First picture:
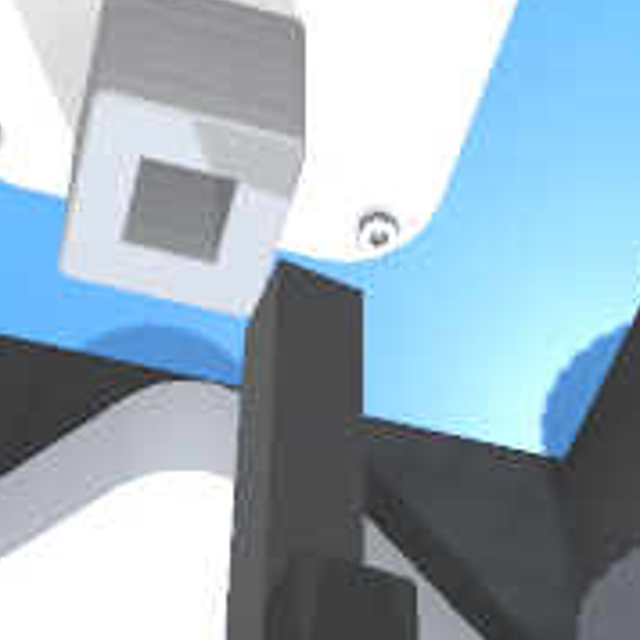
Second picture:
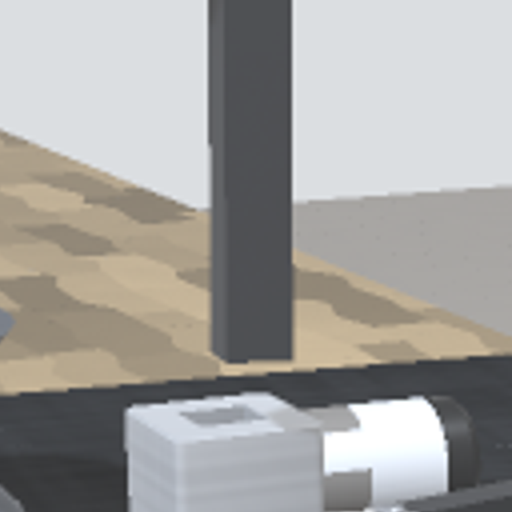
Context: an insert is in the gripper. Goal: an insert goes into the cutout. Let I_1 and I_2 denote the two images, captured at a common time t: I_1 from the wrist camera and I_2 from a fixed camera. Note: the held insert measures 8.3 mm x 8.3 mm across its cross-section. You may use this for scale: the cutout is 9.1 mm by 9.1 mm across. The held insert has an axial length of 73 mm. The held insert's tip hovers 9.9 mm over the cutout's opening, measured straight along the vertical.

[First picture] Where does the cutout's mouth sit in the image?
(178, 212)

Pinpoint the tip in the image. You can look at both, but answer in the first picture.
(303, 310)

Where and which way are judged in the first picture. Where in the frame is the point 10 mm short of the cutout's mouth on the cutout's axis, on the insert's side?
(174, 275)

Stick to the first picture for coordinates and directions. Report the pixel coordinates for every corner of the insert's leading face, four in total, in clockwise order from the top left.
(279, 257), (362, 290), (325, 360), (244, 330)

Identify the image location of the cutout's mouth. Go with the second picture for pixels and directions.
(223, 415)

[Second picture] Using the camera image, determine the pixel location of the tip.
(251, 356)

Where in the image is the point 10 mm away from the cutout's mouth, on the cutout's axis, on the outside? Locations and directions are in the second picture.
(220, 337)

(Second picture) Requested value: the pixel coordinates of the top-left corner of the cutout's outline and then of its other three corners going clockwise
(176, 411), (243, 404), (269, 418), (201, 426)

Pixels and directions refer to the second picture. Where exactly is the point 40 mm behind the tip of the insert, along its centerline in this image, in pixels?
(249, 23)

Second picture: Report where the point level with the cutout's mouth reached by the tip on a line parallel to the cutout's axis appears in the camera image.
(254, 435)

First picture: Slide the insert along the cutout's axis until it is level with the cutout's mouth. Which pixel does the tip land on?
(302, 247)

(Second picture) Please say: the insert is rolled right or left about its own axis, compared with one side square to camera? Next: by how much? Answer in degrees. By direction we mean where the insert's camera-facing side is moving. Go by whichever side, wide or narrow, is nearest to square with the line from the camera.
Can't tell exactly from this view: somewhere between 8° left and 20° right. A closer look or another angle would help.

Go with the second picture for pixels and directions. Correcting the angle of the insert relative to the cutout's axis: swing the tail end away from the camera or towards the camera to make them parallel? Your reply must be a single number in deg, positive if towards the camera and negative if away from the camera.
2

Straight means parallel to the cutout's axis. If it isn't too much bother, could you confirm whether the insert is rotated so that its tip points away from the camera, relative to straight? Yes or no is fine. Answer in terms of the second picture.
No

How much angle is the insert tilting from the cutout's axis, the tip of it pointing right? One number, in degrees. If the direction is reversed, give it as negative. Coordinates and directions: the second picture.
-1

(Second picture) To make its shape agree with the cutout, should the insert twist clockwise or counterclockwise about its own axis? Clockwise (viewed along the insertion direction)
Counterclockwise

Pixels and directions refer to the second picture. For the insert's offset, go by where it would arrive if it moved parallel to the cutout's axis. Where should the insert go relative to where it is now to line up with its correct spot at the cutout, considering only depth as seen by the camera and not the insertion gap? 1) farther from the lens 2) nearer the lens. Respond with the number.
1

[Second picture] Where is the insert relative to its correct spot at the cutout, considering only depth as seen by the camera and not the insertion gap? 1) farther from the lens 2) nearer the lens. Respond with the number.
2

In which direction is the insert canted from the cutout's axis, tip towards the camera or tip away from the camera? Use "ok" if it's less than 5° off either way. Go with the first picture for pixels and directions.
ok

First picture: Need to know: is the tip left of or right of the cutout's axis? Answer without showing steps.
Right
